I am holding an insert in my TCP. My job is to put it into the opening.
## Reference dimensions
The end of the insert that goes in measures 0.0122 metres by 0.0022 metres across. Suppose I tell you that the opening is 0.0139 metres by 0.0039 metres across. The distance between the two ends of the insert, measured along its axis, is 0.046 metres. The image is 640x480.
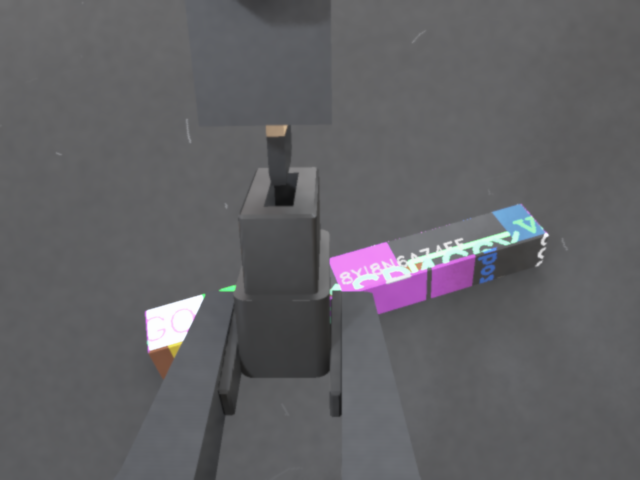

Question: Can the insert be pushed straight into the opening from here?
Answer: Yes. It's lined up and straight, so guide it straight in.
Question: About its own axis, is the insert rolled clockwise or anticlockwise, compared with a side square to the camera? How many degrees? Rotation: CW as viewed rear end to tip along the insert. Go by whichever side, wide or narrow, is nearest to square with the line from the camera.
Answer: 5.4° clockwise
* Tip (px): (281, 172)
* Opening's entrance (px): (282, 188)
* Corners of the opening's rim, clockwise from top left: (273, 173), (298, 172), (293, 206), (263, 206)
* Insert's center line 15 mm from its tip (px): (276, 60)
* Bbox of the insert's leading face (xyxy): [271, 161, 290, 185]
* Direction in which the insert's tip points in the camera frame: [0.02, 0.91, 0.42]
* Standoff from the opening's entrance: 2 mm
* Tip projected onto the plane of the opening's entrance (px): (282, 188)
